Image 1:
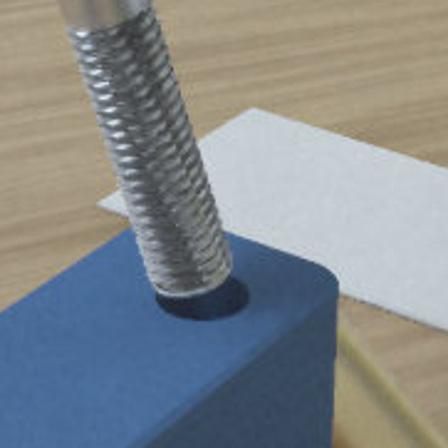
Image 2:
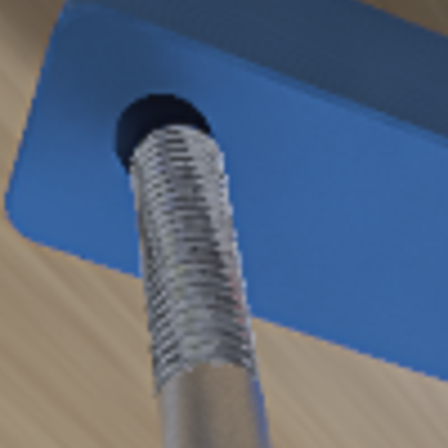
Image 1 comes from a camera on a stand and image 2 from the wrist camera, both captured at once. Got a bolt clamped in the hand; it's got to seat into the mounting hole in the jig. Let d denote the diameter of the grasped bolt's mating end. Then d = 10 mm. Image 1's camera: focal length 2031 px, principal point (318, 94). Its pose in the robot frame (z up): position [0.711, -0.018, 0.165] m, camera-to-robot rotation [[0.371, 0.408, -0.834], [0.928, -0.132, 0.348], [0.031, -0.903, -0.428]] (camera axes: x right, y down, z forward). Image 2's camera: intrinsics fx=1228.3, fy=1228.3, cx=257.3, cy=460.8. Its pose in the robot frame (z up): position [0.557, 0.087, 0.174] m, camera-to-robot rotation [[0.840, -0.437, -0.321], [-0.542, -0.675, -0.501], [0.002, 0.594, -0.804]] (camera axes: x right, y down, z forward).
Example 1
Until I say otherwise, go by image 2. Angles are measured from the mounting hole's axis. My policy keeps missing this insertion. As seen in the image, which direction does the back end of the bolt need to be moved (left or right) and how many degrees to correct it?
Left, 10 degrees
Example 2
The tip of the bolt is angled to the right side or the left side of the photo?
It is angled to the left side.
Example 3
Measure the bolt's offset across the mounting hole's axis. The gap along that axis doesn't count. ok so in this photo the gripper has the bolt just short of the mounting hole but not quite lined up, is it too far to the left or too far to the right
too far to the right
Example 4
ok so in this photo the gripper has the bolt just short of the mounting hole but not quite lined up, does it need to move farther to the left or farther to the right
farther to the left
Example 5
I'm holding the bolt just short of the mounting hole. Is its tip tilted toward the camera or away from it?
Toward the camera.
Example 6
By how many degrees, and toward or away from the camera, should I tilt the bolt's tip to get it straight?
13 degrees, away from the camera.
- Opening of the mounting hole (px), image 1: (202, 295)
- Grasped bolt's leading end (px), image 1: (193, 274)
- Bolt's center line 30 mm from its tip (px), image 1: (120, 48)
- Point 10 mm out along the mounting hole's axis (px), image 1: (203, 219)
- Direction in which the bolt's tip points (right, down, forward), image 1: [0.23, 0.84, 0.49]
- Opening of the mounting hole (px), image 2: (163, 142)
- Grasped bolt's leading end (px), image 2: (176, 162)
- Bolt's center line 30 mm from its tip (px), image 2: (204, 358)
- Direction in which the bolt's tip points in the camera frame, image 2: [-0.13, -0.77, 0.63]
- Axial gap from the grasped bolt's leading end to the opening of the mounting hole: 4 mm
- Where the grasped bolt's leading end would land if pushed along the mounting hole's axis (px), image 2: (178, 148)
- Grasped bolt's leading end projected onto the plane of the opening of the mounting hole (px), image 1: (192, 301)
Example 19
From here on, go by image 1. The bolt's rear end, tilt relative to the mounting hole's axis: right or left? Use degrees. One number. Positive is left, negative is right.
15
